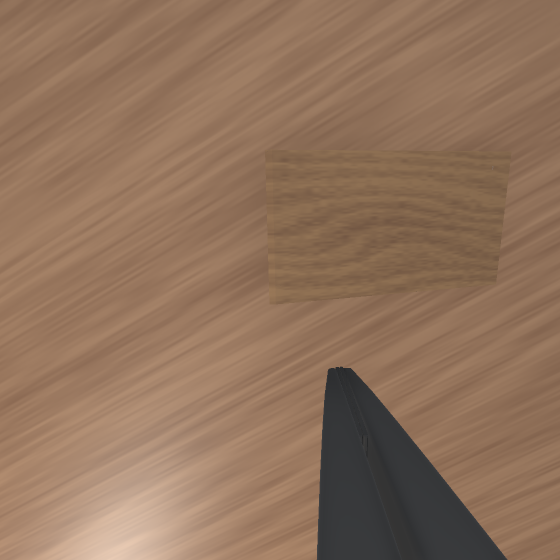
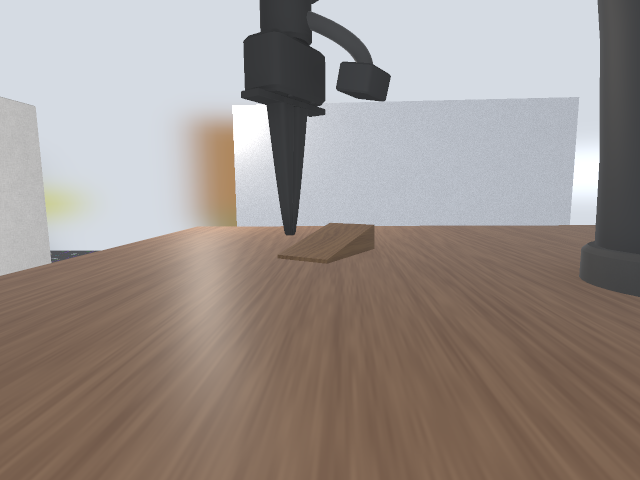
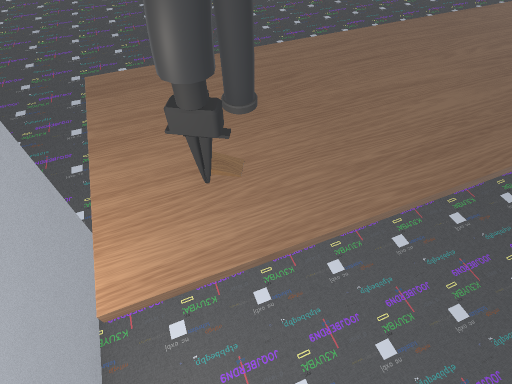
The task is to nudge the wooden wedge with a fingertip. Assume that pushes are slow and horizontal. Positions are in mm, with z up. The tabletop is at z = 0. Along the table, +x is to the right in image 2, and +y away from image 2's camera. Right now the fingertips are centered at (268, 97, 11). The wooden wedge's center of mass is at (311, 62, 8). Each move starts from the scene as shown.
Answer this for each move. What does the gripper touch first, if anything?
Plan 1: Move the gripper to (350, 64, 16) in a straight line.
The wooden wedge
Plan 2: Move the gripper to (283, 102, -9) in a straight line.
The table
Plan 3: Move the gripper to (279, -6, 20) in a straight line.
Nothing
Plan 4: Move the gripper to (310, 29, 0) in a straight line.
The wooden wedge
